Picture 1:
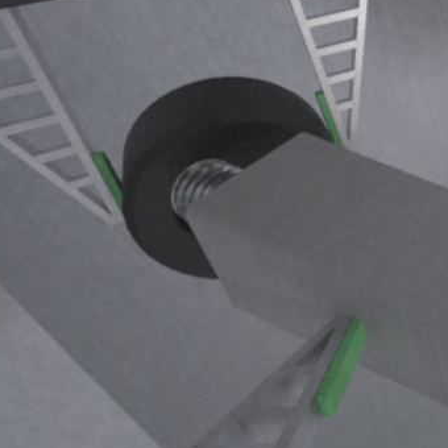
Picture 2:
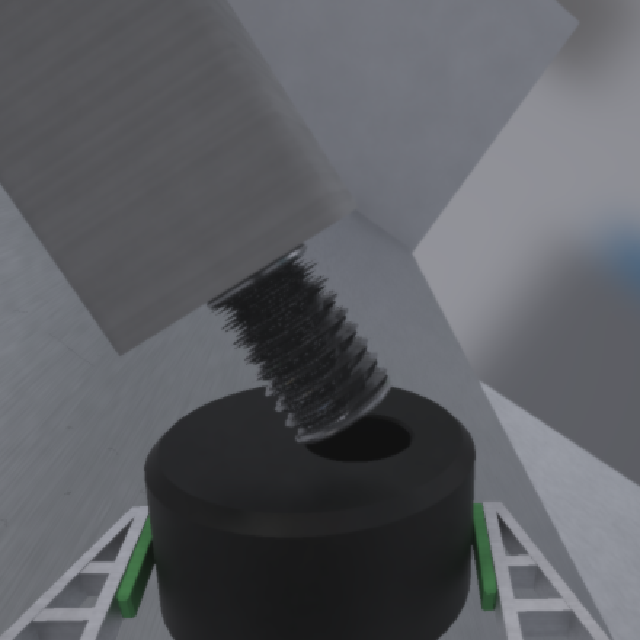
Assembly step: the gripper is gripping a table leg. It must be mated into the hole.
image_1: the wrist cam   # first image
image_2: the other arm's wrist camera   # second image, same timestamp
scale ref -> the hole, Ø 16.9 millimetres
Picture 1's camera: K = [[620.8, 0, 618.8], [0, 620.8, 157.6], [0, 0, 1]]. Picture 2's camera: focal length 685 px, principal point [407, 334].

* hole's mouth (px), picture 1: [215, 210]
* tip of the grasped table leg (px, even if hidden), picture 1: [203, 189]
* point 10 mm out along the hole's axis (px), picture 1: [219, 230]
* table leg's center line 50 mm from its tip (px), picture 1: [364, 258]
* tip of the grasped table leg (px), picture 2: [347, 411]
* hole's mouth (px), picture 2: [358, 435]
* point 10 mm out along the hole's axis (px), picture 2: [357, 377]
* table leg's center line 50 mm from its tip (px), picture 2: [133, 88]
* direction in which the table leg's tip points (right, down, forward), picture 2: [0.52, 0.83, 0.20]
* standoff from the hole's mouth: 10 mm
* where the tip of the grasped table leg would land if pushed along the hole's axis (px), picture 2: [348, 473]
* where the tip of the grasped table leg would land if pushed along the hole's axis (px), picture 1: [199, 170]
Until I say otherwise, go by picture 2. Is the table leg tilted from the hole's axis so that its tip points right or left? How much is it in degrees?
right, 31°
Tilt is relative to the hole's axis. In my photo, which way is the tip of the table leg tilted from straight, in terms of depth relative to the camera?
Toward the camera
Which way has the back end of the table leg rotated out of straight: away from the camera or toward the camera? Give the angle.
Away from the camera, 7°
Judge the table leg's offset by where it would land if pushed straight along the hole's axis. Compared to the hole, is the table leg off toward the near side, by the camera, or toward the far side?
Toward the near side, 12 mm.
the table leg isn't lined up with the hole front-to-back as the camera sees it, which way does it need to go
back, away from the camera
